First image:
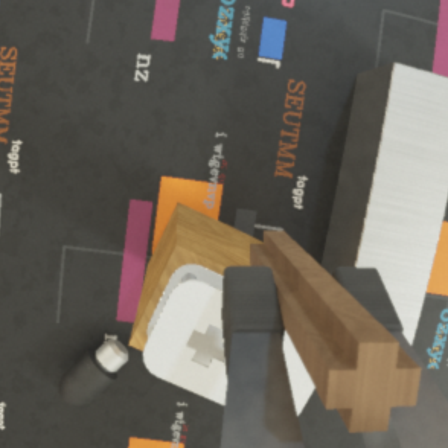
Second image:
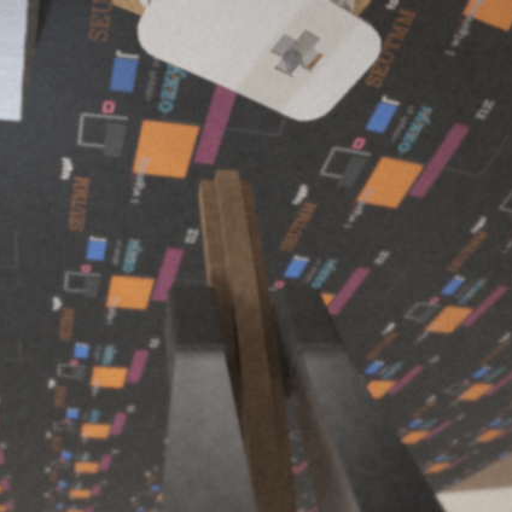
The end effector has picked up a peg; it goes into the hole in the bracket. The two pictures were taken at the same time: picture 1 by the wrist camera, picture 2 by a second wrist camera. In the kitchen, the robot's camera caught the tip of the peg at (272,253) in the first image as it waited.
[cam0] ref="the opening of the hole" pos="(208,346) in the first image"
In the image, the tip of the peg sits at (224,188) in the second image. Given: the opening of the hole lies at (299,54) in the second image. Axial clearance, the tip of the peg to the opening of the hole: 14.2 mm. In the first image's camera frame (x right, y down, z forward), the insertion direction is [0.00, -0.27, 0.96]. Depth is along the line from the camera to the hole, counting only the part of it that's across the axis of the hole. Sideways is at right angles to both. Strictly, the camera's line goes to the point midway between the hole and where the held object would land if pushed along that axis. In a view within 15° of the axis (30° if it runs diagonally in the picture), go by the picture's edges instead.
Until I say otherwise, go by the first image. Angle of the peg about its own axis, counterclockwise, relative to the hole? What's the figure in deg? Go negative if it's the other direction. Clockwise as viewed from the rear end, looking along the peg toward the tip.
25
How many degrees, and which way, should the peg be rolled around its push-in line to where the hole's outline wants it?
25° clockwise.
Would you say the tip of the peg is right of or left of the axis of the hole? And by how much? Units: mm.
24.4 mm right
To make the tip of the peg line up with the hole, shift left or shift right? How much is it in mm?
24.4 mm left
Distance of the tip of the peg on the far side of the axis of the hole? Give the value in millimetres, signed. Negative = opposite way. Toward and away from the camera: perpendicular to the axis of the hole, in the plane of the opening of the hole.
-22.9
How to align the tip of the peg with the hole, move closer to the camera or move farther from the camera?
farther
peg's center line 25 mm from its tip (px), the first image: (290,276)
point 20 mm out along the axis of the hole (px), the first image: (212,372)
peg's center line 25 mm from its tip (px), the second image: (236,273)
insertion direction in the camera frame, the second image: [0.00, -0.85, 0.52]
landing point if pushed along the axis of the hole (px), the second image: (218,148)
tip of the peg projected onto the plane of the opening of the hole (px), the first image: (265,243)
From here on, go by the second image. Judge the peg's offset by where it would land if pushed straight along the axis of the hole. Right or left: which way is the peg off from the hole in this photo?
It's off to the left.
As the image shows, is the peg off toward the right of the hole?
No
